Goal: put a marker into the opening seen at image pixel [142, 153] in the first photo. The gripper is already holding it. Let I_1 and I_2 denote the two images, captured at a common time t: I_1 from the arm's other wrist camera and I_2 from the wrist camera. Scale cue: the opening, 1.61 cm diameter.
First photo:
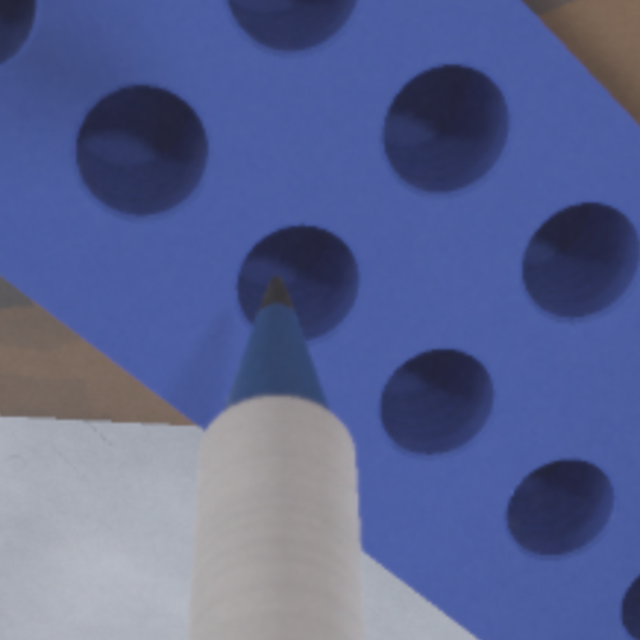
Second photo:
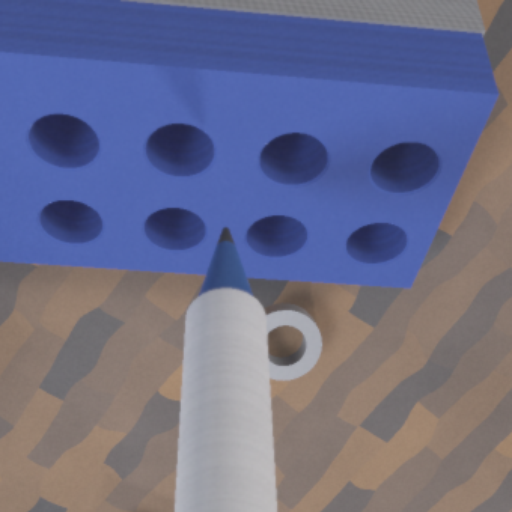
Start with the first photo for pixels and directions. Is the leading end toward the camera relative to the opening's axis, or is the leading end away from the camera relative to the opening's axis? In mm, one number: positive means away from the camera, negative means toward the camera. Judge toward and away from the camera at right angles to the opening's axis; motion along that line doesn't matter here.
+12.4
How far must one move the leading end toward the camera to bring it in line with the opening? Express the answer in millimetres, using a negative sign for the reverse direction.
+12.4
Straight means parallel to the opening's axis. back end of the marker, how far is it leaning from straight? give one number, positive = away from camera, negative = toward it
+8°
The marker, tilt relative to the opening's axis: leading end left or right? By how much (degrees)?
right, 11°
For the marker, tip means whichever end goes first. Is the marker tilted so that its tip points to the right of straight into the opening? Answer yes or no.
yes
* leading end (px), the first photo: (276, 282)
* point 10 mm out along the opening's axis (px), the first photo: (150, 180)
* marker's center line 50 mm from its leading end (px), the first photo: (276, 588)
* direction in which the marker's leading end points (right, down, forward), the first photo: [0.00, -0.67, 0.74]
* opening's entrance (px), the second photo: (293, 161)
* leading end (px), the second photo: (225, 229)
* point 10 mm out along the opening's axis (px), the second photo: (295, 191)
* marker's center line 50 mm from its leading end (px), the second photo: (225, 386)
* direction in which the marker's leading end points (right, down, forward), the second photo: [0.00, -0.67, 0.74]
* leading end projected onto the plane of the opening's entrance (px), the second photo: (226, 164)
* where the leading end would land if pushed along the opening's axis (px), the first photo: (250, 218)
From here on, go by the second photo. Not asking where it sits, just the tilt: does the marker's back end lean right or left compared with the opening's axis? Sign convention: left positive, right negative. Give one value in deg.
-1
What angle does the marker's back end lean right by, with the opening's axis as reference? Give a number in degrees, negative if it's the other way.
+1
